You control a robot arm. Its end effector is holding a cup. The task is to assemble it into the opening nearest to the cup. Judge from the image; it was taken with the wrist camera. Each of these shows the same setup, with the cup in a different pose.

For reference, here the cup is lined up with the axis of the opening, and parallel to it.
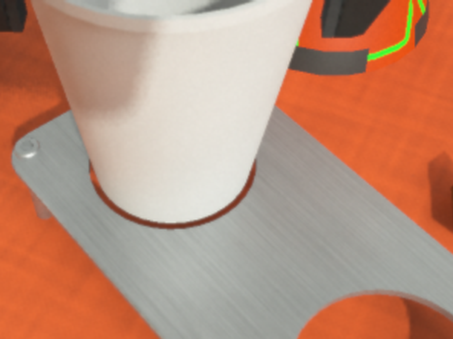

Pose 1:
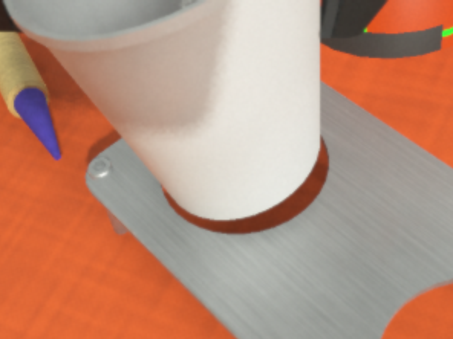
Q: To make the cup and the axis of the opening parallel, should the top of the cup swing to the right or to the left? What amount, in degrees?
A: Right, 10.6°
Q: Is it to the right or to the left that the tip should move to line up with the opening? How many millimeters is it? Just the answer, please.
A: Right, 0.5 mm
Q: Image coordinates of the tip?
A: (239, 154)
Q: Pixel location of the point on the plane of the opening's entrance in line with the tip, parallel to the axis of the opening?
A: (240, 164)

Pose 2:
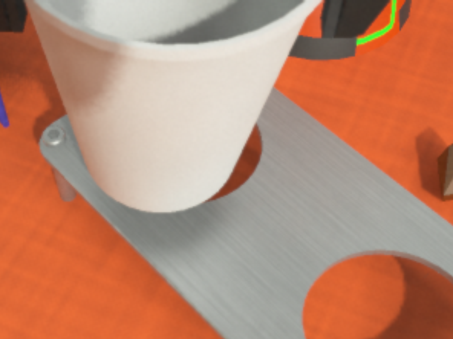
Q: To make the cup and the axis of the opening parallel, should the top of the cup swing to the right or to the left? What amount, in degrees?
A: Left, 3.3°
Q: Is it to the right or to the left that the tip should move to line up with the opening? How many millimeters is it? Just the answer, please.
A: Right, 6.6 mm
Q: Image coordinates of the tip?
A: (159, 145)
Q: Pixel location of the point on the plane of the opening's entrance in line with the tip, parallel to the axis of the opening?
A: (161, 178)

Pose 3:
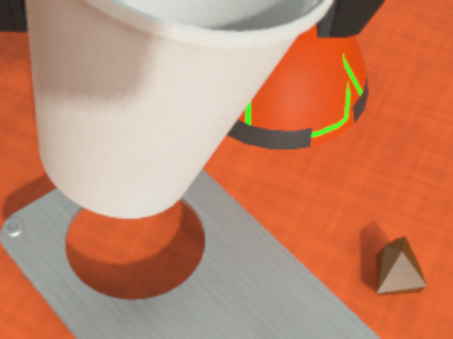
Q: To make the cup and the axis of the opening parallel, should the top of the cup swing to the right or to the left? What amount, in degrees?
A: Left, 15.2°
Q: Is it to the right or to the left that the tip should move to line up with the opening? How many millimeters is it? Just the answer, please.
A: Right, 2.3 mm
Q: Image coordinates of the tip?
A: (117, 153)
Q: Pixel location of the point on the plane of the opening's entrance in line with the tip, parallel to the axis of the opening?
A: (126, 238)

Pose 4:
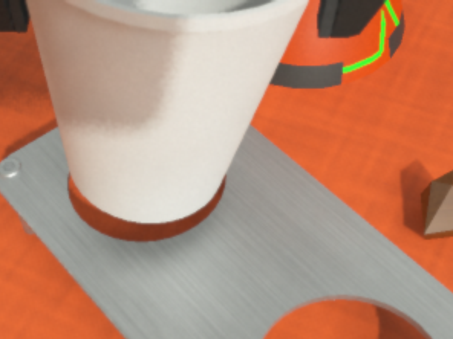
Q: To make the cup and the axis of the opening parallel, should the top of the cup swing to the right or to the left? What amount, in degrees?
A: Left, 8.6°
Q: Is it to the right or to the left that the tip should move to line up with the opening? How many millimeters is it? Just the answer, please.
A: Left, 0.5 mm
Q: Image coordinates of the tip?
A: (146, 160)
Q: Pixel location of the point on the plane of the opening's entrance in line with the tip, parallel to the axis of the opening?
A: (148, 184)

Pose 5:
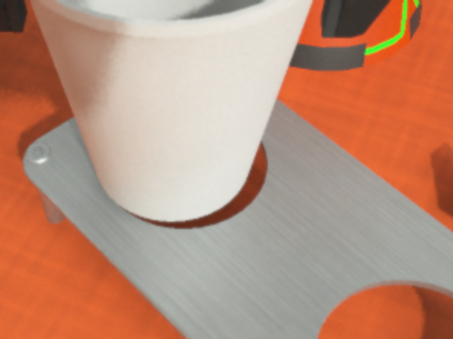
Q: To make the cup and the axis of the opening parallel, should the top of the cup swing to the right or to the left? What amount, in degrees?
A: 0.0°
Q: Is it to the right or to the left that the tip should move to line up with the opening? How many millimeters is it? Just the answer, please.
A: Right, 2.8 mm
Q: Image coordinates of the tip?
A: (172, 158)
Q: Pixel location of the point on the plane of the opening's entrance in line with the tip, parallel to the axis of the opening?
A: (172, 162)

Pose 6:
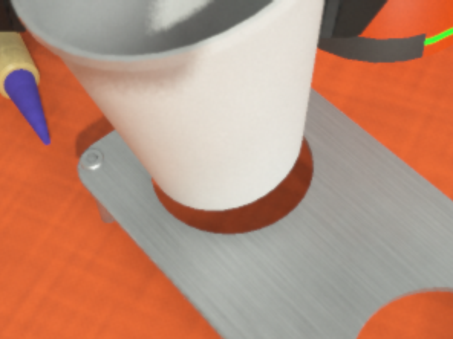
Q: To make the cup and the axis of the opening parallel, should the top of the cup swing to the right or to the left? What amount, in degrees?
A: Right, 8.1°
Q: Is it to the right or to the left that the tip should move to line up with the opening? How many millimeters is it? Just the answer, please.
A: Right, 1.9 mm
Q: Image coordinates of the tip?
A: (222, 142)
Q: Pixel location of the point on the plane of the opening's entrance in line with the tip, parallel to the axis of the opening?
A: (223, 162)

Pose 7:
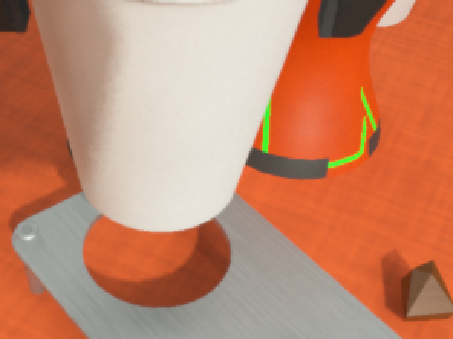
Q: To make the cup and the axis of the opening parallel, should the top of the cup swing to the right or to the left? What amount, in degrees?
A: Left, 0.1°
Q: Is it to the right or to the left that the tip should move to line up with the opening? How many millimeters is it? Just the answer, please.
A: Right, 0.7 mm
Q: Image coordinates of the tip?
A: (158, 173)
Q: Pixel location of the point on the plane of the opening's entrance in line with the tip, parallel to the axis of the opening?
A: (154, 246)
